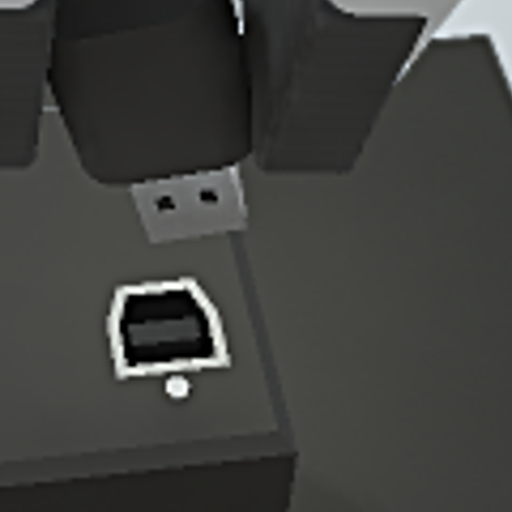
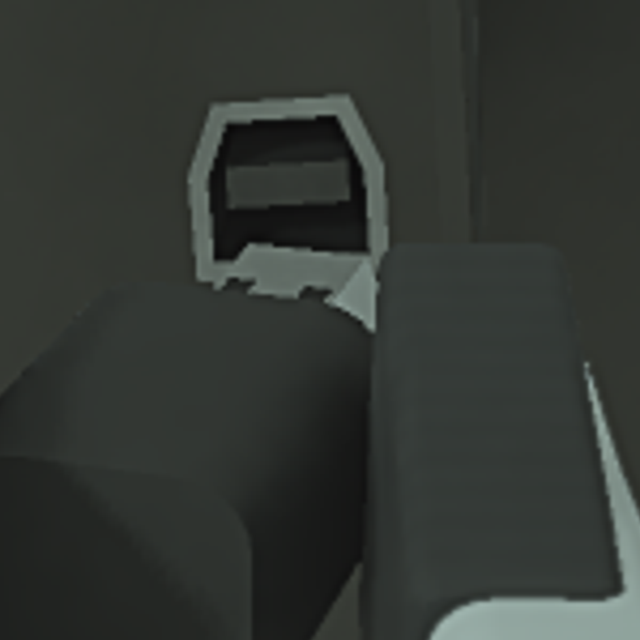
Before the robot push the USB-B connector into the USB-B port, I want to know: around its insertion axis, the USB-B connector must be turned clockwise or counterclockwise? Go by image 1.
Counterclockwise

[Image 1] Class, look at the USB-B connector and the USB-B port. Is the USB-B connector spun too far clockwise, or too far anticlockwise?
clockwise

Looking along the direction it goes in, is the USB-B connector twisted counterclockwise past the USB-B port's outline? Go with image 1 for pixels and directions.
No.

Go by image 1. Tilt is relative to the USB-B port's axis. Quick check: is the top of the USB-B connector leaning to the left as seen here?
Yes.

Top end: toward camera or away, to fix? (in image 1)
away

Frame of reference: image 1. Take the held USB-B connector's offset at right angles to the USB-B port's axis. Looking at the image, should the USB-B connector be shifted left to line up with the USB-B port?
Yes

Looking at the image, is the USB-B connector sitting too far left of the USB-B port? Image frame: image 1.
No

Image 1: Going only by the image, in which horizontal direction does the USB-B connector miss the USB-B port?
Rightward
